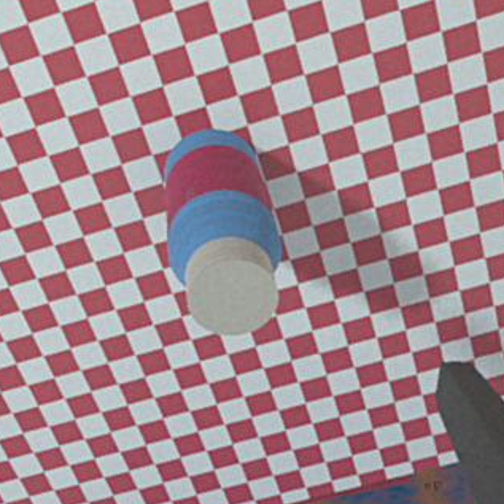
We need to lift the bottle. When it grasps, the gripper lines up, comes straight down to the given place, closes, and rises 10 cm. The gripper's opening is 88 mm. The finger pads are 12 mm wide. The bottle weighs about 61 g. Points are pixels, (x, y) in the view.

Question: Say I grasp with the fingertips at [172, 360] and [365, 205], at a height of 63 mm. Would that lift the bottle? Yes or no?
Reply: No
